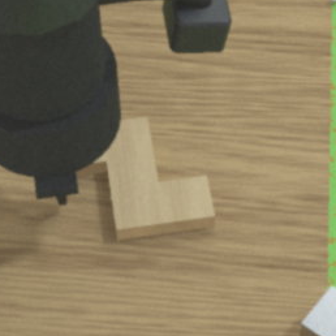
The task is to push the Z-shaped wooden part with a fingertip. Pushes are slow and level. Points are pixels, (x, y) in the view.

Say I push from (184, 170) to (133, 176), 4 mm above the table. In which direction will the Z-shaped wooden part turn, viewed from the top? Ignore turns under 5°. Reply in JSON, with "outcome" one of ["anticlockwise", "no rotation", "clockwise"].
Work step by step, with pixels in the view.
In the view, it goes mostly left.
The center of mass is at (132, 176).
The push's line passes through the center of mass.
Pushing left, through the center of mass, slides it with almost no turn.
Answer: {"outcome": "no rotation"}
